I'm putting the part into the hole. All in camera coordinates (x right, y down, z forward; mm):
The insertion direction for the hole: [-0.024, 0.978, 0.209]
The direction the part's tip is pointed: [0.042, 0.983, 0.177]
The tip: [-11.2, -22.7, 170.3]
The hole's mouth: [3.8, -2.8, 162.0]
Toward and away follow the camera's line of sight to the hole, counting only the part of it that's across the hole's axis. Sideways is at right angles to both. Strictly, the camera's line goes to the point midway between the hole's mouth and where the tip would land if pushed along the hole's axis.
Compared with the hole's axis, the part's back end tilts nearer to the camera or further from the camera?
Further
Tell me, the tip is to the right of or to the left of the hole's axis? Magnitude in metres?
Left, 0.0152 m
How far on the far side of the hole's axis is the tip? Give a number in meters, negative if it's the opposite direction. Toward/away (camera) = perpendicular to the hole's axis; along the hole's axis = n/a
+0.0126
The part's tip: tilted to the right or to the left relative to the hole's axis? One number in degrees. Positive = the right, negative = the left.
+3.7
